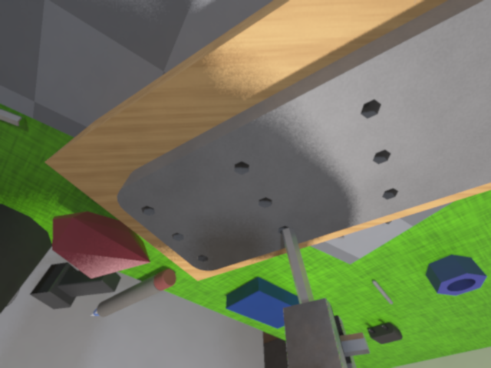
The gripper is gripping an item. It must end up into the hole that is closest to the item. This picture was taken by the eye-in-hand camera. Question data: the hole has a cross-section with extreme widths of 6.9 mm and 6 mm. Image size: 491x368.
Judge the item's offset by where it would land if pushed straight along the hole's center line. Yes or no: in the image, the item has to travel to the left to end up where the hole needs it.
Yes
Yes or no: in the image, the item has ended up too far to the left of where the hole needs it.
No
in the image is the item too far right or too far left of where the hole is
too far right
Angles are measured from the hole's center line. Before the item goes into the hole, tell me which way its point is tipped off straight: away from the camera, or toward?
Toward
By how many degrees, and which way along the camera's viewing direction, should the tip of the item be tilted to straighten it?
21° away from the camera
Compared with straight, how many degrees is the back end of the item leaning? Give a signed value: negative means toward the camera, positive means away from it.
+21°
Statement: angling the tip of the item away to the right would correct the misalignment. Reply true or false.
true
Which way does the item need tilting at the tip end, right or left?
Right
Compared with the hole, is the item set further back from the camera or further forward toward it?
Further forward
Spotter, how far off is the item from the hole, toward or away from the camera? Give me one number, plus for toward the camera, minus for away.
+1 mm
